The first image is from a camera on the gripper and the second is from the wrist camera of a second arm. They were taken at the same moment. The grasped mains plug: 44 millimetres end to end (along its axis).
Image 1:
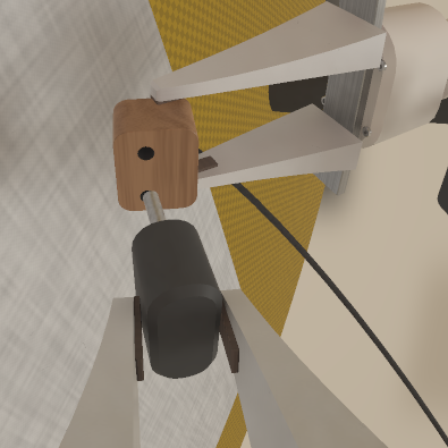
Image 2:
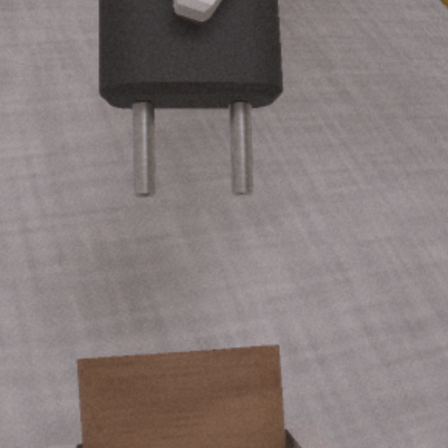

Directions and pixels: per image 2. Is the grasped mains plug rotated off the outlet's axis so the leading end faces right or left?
Left
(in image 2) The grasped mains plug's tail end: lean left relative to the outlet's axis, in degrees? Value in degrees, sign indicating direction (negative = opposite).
-3
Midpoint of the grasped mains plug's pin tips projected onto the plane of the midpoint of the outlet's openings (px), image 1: [146, 159]
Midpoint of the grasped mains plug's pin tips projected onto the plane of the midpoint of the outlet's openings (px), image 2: [205, 350]
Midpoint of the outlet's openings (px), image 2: [169, 352]
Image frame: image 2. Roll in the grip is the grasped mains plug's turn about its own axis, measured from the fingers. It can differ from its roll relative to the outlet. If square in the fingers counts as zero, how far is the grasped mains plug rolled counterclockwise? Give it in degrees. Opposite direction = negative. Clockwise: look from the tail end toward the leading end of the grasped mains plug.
0
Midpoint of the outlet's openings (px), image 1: [147, 175]
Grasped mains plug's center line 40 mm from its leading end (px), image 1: [183, 330]
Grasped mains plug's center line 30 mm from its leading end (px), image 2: [190, 47]
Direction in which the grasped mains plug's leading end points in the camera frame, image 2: [0.02, 1.00, -0.01]
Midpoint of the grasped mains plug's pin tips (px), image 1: [151, 221]
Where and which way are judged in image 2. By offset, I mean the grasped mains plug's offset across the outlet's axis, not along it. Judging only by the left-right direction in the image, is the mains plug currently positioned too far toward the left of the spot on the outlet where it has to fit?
No
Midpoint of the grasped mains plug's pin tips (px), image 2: [193, 196]
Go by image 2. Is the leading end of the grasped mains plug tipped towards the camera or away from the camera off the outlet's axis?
Away
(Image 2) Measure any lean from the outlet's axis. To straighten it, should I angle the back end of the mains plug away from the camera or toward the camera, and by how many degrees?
Away from the camera, 7 degrees
